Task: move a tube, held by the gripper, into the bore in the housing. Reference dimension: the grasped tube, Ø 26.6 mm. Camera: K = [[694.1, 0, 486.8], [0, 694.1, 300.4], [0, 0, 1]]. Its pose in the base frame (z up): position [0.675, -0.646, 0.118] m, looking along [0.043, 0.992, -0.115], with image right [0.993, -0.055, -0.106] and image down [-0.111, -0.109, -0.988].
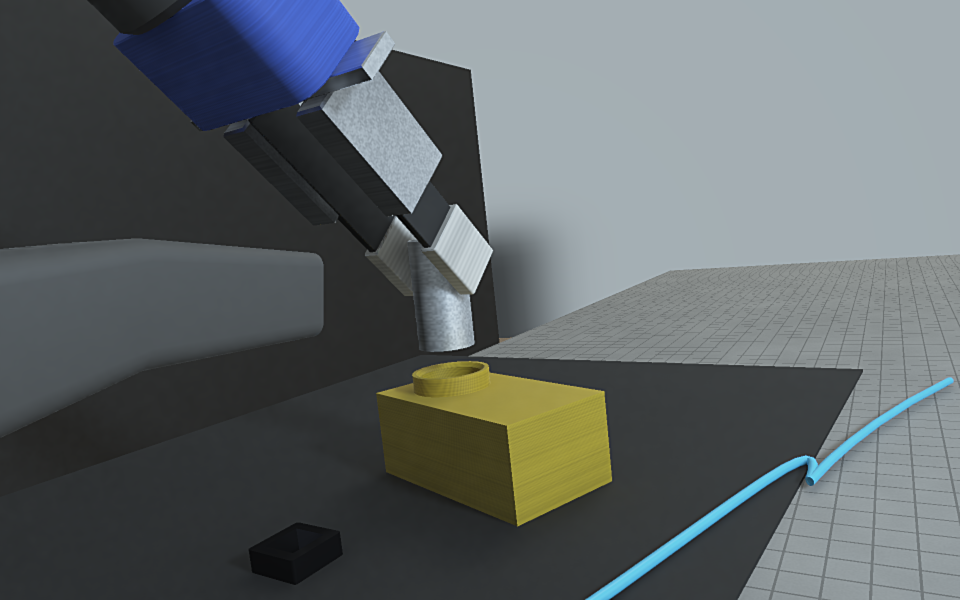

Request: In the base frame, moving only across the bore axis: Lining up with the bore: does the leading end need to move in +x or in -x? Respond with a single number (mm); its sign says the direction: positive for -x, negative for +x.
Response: -0.4

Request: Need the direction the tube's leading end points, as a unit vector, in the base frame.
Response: [-0.01, 0.00, -1.00]

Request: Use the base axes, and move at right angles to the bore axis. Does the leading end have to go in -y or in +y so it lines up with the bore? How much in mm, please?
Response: Hard to tell from this view: probably between 5.0 mm -y and 6.0 mm +y. A closer look or another angle would help.

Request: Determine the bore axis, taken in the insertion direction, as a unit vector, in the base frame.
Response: [0.00, 0.00, -1.00]

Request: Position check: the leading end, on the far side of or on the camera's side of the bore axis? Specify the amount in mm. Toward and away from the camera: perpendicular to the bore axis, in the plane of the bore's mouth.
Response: Can't tell exactly from this view: probably between 1.0 mm to the camera's side and 9.0 mm to the far side. I'd look again from closer, or from another side.
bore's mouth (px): (450, 369)
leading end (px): (446, 345)
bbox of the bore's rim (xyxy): [420, 363, 480, 377]
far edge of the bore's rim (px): (449, 363)
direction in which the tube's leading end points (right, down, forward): [0.10, 0.99, 0.11]
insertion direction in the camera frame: [0.11, 0.99, 0.11]
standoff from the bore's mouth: 11.8 mm
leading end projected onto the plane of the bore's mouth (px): (449, 369)
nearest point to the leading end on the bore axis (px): (447, 345)
